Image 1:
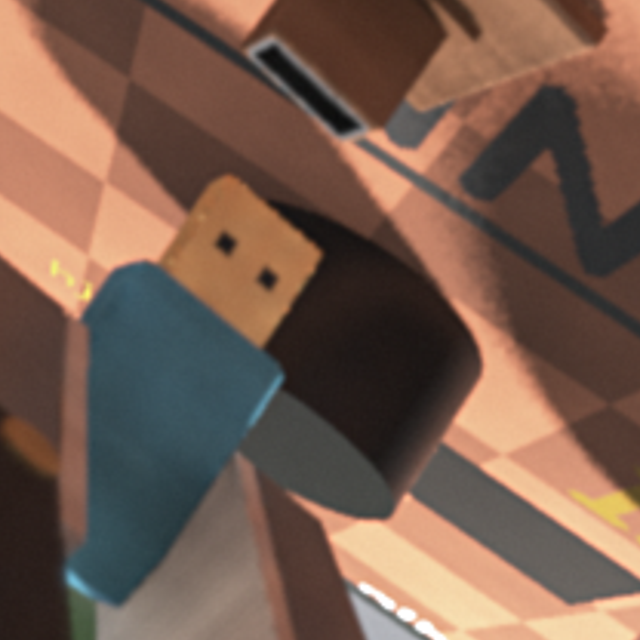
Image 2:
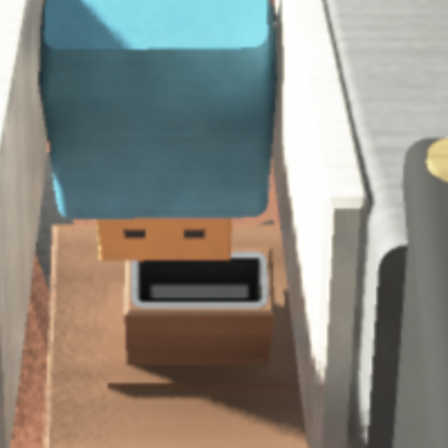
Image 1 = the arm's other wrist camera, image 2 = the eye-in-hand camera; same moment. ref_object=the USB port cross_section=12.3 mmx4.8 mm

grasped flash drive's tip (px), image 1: (267, 217)
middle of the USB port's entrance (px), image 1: (308, 90)
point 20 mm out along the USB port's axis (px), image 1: (195, 247)
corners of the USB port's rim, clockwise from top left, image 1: (252, 54), (274, 41), (364, 127), (339, 136)
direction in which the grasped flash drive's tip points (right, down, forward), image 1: [0.55, -0.81, 0.22]
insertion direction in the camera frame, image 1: [0.57, -0.79, 0.21]
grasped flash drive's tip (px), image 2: (165, 238)
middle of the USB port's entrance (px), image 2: (199, 279)
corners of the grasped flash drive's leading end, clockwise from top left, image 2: (101, 217), (230, 216), (231, 260), (100, 261)
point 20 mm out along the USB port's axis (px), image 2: (203, 184)
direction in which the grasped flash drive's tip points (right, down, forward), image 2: [0.02, 0.57, 0.82]
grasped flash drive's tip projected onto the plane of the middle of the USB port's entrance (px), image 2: (165, 300)
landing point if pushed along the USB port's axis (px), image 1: (344, 108)
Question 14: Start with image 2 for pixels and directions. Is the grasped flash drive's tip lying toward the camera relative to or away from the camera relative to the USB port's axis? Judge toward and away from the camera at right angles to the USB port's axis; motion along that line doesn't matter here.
toward
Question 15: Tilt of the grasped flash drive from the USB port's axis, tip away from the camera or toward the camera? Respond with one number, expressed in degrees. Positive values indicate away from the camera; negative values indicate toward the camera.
+0.7
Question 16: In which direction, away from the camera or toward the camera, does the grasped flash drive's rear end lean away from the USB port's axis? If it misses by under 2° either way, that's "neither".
neither
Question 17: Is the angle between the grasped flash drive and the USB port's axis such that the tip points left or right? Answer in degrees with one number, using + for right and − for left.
+1.3
